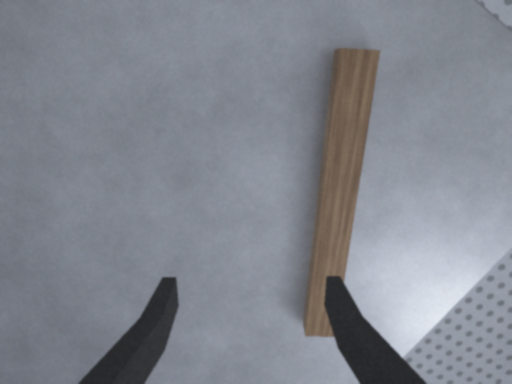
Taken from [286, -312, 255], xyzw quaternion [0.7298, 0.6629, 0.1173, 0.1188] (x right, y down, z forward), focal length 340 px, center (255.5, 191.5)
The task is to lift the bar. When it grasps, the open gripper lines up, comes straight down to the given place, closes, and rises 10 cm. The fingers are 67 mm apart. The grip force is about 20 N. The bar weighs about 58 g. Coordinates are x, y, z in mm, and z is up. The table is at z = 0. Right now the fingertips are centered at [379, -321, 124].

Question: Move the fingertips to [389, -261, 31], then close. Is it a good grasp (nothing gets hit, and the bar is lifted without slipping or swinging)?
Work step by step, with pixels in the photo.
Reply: Open fingertips: [289, 217] and [381, 217]
Their height above the table: 31 mm
Way in: clear.
Between the pads: nothing. They close 16 mm short of it.
Answer: No

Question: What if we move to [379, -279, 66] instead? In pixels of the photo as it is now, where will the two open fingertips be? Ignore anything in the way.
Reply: [263, 228] and [372, 228]

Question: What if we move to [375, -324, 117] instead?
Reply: [172, 276] and [315, 275]

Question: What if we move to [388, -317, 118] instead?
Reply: [191, 297] and [330, 296]

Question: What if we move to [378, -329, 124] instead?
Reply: [157, 291] and [305, 290]
